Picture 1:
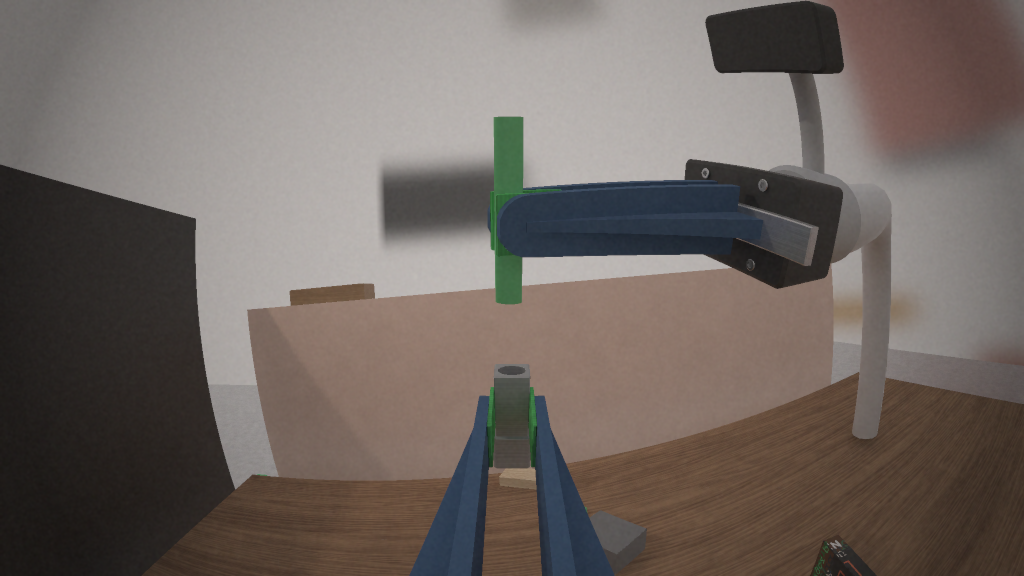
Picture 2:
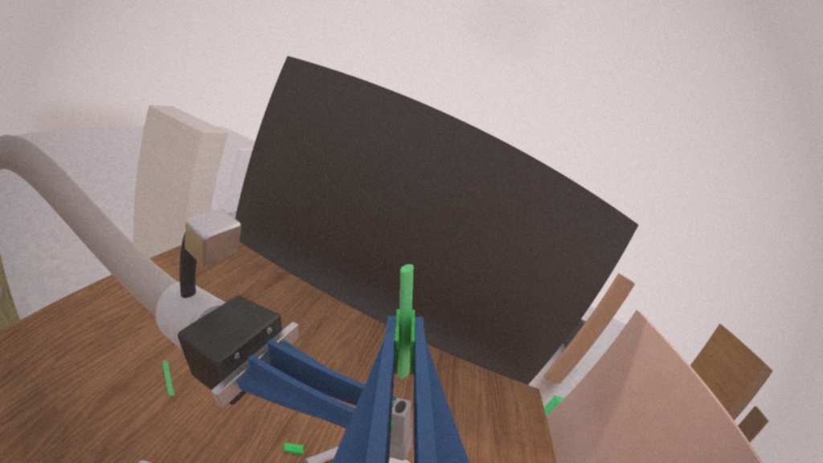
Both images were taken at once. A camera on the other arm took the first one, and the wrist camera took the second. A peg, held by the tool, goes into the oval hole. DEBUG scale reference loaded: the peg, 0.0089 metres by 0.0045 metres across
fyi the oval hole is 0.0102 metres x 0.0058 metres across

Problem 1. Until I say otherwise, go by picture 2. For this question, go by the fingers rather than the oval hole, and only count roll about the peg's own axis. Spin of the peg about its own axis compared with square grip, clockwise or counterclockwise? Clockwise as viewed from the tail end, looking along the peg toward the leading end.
clockwise

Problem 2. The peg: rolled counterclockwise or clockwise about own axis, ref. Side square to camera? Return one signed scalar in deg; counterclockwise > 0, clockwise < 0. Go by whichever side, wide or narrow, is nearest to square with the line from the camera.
-21

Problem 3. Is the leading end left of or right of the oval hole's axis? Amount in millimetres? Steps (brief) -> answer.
Leading end at [403, 373], oval hole at [400, 406]
Gap along the axis ≈ 27.2 mm
Pushed straight in, it lands at [403, 405]
Its miss has a component of 2.8 px right
Scale that way ≈ 1.78 px/mm
Offset = 2.8 / 1.78 = 1.6 mm
=> right, 1.6 mm

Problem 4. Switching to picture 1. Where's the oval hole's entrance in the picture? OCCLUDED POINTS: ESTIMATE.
[512, 370]

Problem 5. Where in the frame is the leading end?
[508, 301]

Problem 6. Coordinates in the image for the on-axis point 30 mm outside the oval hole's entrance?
[512, 295]

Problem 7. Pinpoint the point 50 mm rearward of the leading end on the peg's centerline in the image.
[508, 148]

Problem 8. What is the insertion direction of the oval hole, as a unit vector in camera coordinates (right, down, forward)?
[0.00, 0.92, 0.39]

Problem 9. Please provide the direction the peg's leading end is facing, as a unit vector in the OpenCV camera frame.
[0.00, 0.93, 0.38]

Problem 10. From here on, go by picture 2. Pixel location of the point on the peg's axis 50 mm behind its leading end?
[406, 288]

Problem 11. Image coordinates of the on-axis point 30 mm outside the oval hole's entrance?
[400, 369]

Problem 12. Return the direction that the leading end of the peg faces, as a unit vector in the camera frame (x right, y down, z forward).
[-0.03, 0.96, 0.29]

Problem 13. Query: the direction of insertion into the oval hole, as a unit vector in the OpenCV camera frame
[-0.03, 0.96, 0.29]

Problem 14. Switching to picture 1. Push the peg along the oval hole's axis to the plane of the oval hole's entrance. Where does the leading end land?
[508, 368]
